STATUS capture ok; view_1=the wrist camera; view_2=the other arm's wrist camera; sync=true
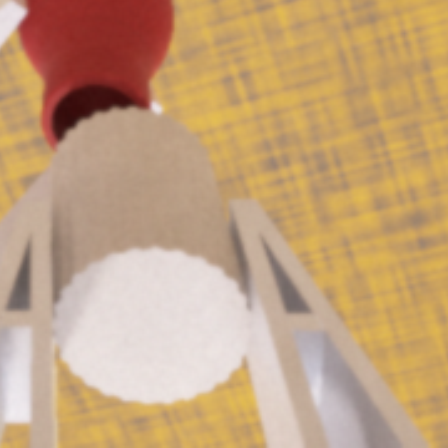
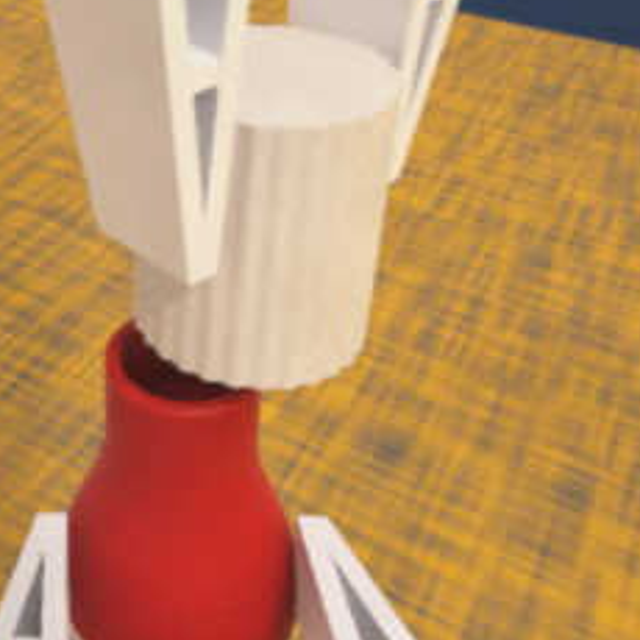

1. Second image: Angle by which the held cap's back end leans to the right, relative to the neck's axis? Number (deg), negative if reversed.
1

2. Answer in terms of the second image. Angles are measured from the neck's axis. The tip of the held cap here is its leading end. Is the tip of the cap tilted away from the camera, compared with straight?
No

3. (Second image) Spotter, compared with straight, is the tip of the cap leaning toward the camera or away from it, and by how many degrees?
Toward the camera, 2°

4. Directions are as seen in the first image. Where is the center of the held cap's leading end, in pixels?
[130, 176]

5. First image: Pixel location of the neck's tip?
[96, 124]

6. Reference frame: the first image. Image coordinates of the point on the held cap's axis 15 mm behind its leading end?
[141, 256]

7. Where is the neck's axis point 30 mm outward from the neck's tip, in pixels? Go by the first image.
[100, 287]

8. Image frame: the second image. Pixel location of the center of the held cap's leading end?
[246, 314]

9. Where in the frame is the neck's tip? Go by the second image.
[182, 356]

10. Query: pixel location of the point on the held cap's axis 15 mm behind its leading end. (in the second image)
[258, 180]

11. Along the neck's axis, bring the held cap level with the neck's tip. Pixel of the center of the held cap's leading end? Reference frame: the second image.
[243, 359]

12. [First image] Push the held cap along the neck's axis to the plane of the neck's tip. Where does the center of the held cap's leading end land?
[128, 149]

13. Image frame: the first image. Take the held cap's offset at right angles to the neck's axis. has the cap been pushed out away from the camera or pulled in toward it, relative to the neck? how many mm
pushed out away from the camera, 4 mm

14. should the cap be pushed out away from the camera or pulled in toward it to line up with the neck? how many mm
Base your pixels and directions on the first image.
pulled in toward the camera, 4 mm

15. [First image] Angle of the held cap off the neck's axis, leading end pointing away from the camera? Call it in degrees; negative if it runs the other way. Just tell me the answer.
0
